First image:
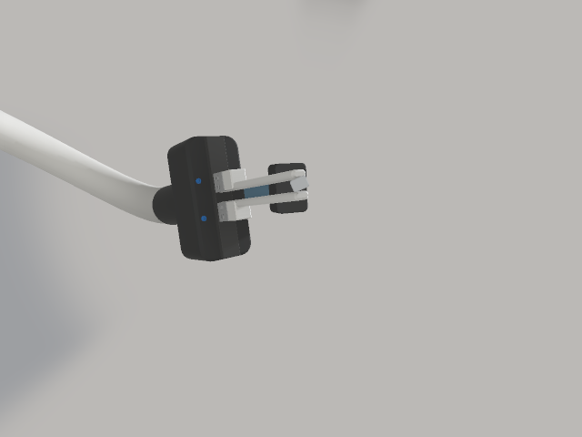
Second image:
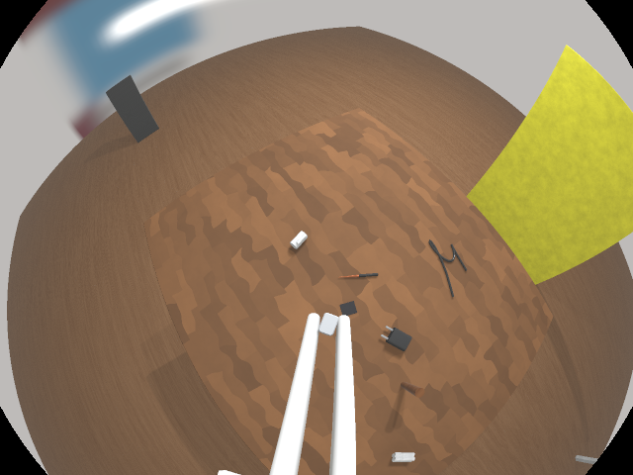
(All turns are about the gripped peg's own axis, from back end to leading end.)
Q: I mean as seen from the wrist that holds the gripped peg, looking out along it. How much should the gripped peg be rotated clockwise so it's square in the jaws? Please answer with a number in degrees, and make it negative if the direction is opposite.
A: -16
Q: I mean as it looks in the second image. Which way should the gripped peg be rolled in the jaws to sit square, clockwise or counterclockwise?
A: counterclockwise
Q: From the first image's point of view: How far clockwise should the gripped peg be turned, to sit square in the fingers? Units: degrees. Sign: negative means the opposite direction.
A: +16
